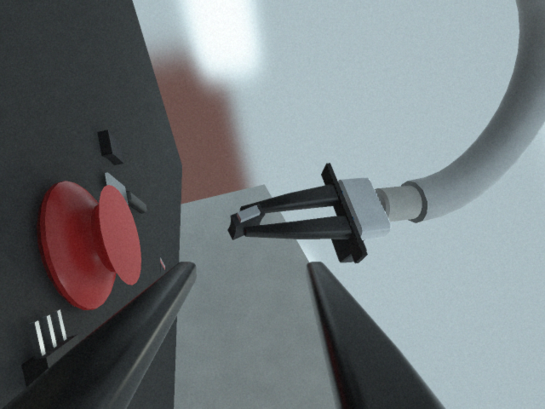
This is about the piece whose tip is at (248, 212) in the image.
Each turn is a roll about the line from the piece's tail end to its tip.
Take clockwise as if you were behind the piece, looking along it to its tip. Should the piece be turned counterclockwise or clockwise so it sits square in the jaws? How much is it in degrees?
Counterclockwise, 17°
